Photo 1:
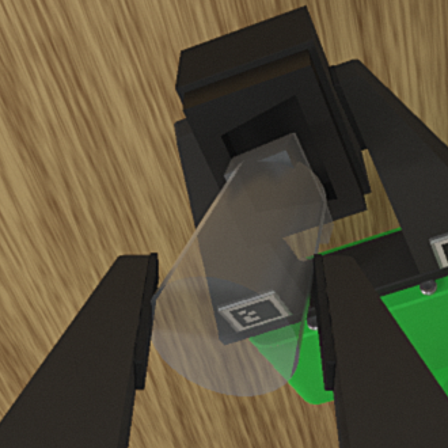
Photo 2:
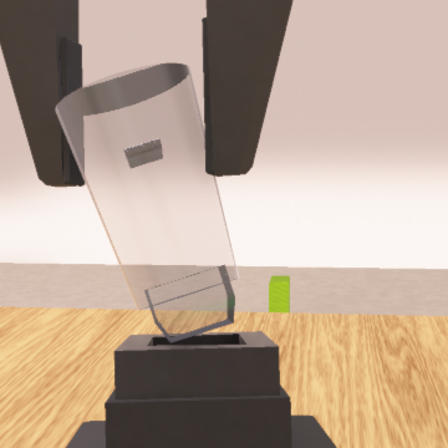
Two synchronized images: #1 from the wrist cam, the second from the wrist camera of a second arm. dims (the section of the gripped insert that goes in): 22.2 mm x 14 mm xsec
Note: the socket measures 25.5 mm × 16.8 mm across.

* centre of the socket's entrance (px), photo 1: (277,161)
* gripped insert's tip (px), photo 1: (285,174)
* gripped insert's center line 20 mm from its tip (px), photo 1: (260,238)
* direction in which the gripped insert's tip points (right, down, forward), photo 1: [0.25, -0.51, 0.82]
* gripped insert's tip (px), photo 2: (200,330)
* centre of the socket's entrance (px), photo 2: (196,339)
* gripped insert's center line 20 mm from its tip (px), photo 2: (166,223)
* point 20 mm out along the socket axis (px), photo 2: (193,229)
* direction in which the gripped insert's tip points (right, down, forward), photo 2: [0.31, 0.95, -0.01]
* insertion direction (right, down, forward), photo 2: [0.02, 1.00, -0.01]
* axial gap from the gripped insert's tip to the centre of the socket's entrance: 2 mm
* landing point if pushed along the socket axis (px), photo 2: (200,340)
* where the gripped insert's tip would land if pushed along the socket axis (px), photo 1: (285,169)
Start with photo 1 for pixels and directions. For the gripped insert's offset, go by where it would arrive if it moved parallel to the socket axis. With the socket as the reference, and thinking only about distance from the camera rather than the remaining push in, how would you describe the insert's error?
Further from the camera than the target
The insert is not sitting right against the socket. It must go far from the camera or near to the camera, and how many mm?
Near to the camera, by 2 mm.
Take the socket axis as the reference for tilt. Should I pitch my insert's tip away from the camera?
Yes.
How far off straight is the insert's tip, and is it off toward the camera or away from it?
4°, toward the camera
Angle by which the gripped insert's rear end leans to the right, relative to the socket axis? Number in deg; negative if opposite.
-16
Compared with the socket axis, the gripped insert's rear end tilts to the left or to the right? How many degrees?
16 deg left
